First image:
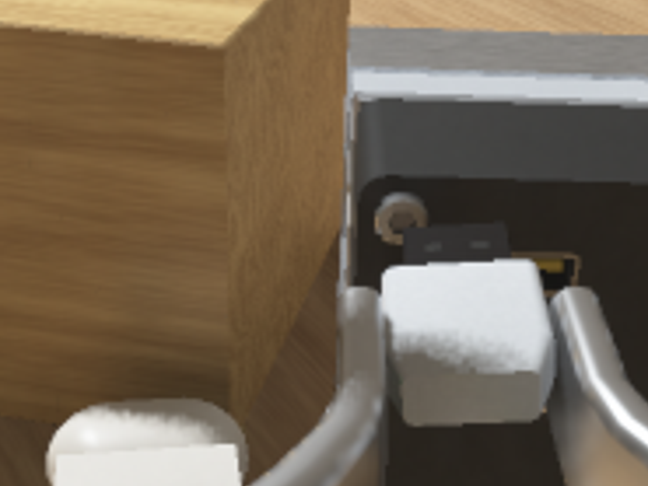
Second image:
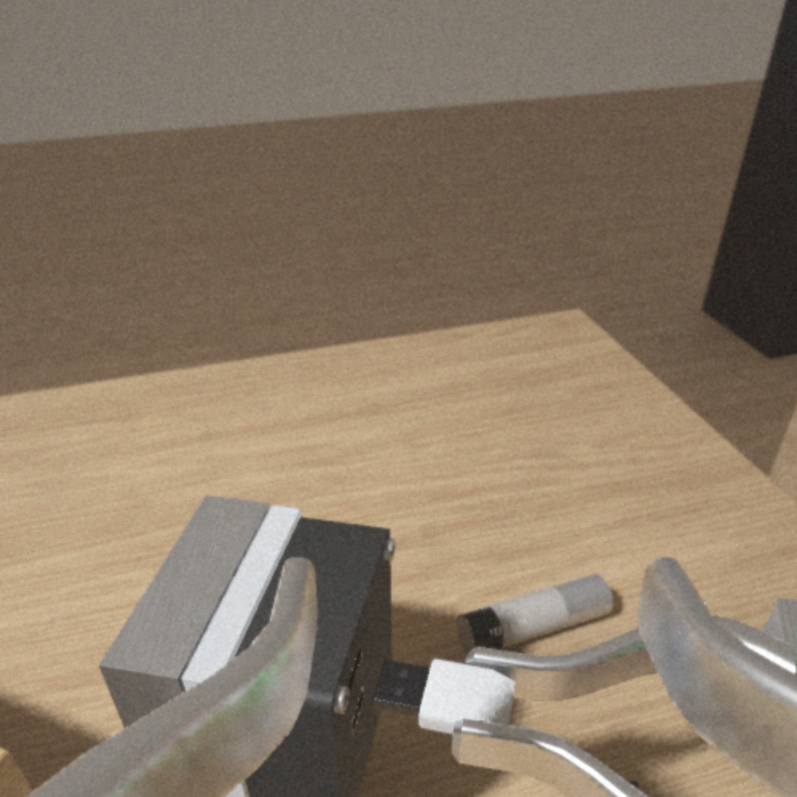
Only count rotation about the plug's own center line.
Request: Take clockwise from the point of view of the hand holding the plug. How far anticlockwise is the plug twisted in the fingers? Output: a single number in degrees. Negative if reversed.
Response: 5
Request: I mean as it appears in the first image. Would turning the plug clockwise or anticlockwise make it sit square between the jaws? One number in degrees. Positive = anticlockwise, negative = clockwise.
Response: -5
